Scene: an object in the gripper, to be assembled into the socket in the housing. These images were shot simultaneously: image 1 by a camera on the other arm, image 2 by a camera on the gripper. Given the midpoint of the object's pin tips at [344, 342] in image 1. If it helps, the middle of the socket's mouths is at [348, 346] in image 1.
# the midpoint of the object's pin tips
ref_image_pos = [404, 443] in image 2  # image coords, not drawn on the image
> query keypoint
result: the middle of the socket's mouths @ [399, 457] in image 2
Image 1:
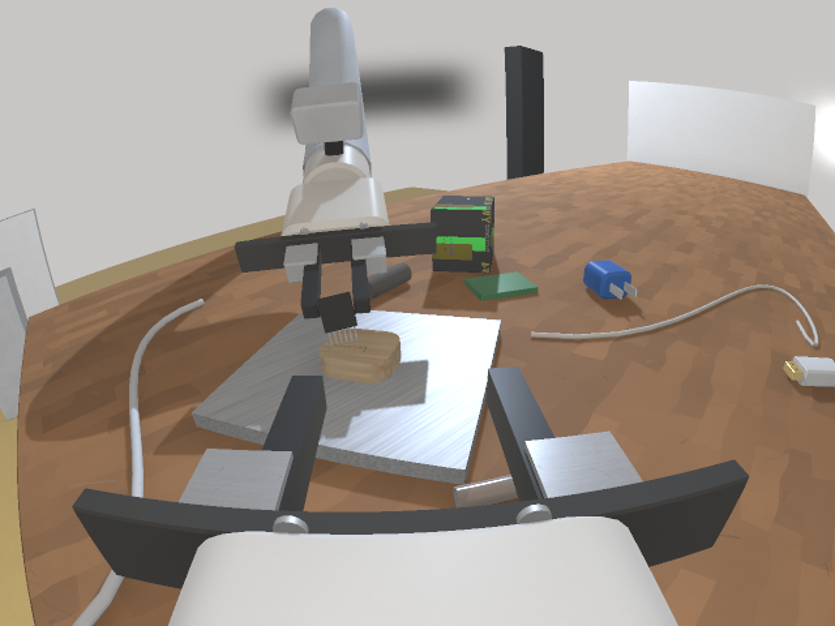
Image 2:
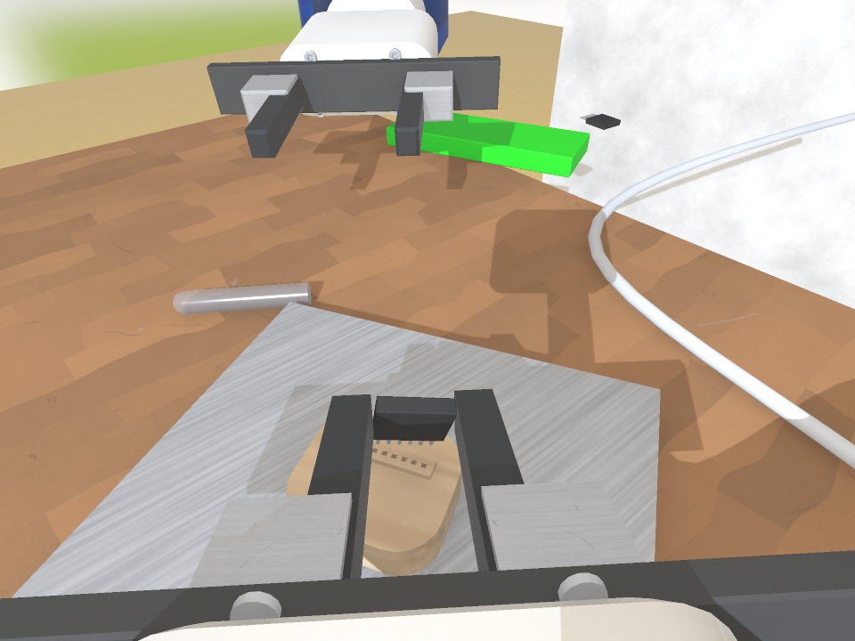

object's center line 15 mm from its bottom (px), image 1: [337, 313]
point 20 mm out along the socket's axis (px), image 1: [343, 309]
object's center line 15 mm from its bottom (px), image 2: [412, 420]
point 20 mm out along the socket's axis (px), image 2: [394, 401]
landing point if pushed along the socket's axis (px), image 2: [404, 451]
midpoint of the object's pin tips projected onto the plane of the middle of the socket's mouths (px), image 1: [345, 348]

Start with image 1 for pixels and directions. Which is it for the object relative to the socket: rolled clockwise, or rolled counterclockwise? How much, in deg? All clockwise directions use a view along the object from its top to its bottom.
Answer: 23.3 degrees counterclockwise

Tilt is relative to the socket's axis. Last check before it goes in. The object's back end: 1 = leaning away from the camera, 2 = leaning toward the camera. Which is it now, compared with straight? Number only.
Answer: 1

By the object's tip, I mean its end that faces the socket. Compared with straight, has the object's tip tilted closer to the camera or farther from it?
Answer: Closer to the camera.

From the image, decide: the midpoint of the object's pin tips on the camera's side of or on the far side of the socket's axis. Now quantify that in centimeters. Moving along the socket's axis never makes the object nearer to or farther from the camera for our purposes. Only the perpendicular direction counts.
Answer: 0.2 cm to the camera's side

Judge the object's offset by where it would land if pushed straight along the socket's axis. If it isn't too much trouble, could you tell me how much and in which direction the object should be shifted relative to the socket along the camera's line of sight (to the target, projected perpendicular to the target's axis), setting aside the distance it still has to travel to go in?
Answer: 2 mm away from the camera

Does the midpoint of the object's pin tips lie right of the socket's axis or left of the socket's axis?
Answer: left

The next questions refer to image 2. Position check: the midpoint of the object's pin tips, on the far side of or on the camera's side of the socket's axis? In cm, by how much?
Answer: 0.2 cm to the far side

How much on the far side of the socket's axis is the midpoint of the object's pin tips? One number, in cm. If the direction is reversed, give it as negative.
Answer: +0.2
